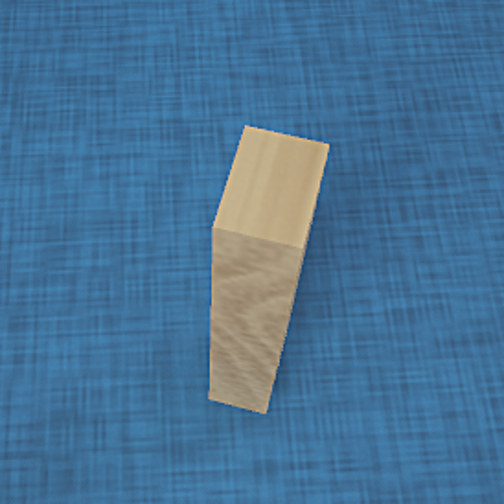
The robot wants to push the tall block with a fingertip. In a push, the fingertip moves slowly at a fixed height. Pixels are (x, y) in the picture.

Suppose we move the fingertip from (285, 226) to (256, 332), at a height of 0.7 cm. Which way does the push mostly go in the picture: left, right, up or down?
down

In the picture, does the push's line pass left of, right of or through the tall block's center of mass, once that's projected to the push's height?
Through it

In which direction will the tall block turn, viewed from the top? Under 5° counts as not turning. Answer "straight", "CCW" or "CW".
straight
